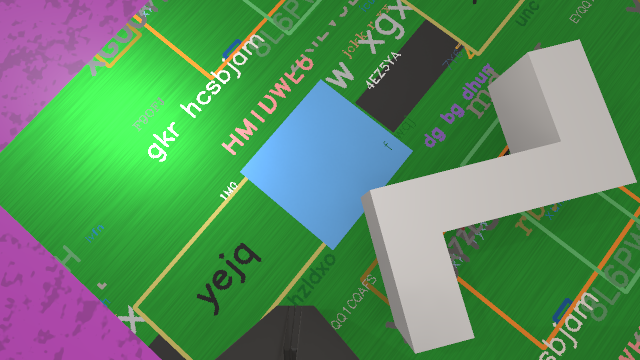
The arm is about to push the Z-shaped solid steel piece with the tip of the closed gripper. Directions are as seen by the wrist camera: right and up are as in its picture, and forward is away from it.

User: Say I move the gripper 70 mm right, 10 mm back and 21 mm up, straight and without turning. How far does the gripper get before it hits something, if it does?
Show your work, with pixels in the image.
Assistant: Path of the gripper's tip: (296, 313) to (513, 261)
Height above the table: 8 mm to 20 mm
After 21 mm, a finger hits the Z-shaped solid steel piece at (415, 353).
Answer: About 21 mm

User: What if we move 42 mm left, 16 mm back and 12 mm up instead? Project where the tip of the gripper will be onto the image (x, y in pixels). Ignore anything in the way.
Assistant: (153, 296)
